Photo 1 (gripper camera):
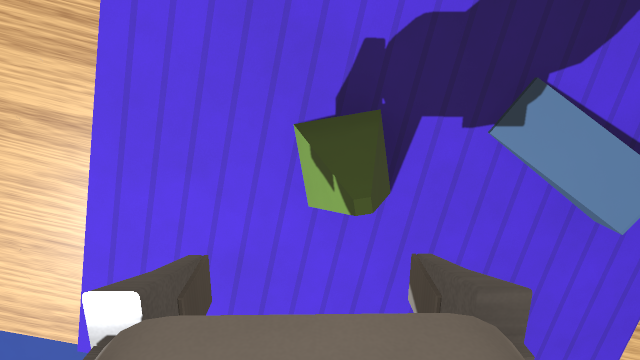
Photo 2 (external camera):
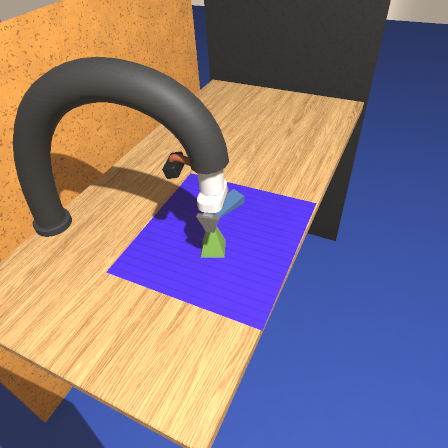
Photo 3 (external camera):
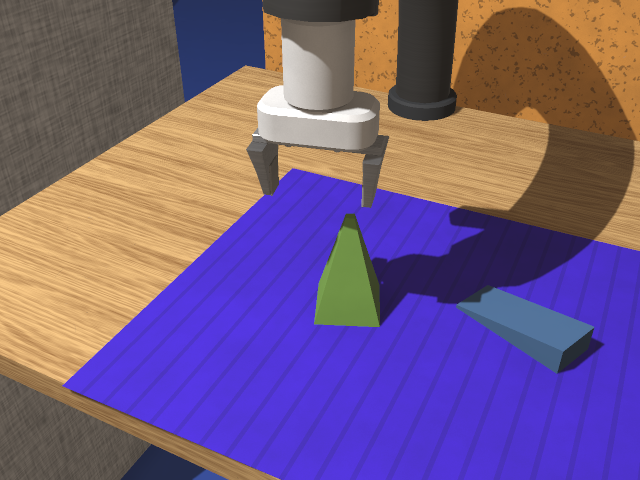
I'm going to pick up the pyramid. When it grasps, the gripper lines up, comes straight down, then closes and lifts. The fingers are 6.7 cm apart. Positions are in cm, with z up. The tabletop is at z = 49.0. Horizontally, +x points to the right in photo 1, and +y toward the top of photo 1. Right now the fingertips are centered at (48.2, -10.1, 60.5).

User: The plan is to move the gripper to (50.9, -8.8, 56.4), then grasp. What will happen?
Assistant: It's held firmly, and lifts cleanly.

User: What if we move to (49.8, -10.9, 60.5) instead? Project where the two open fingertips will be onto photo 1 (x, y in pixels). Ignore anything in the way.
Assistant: (259, 297) and (453, 295)

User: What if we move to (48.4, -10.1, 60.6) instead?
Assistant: (218, 279) and (417, 277)
